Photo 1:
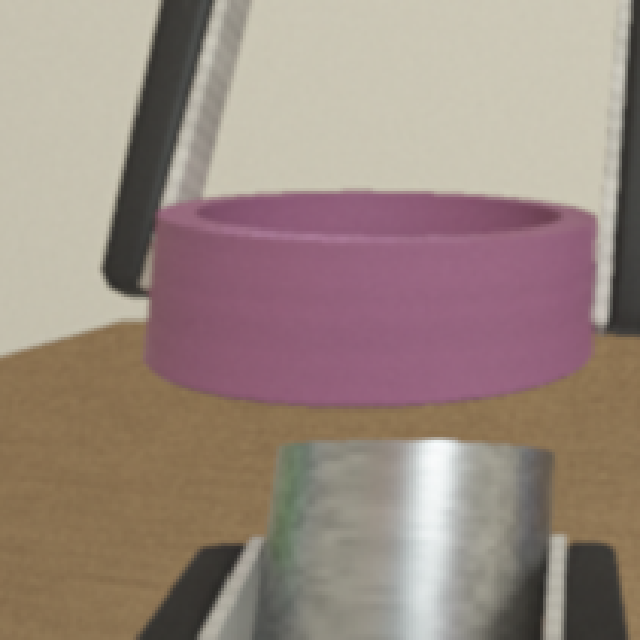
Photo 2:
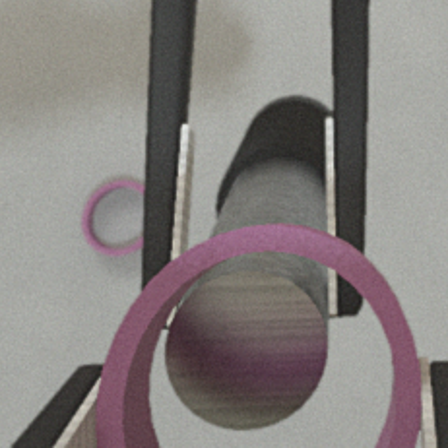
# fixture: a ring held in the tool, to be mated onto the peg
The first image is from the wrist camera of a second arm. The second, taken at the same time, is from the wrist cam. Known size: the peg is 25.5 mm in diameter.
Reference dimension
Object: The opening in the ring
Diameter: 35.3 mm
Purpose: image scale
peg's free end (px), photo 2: [247, 350]
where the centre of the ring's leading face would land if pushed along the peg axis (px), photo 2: [277, 343]

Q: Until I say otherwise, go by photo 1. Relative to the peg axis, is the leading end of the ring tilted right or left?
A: right

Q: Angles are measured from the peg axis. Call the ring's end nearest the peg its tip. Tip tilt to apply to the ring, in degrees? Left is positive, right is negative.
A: +2°
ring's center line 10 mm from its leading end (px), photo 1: [382, 240]

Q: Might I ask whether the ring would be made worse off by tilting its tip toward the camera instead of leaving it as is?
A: No

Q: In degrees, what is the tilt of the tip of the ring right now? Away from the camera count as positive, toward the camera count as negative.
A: +20°
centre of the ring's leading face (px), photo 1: [375, 347]

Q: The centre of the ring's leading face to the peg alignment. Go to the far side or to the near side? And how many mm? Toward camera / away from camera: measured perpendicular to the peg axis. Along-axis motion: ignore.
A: 0.2 mm to the far side
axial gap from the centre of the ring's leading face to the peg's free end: 8.8 mm
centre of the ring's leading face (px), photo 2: [272, 375]
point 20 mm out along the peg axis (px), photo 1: [436, 232]
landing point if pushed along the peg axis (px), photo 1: [365, 449]
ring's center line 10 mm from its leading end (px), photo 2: [263, 391]
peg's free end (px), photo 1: [418, 450]
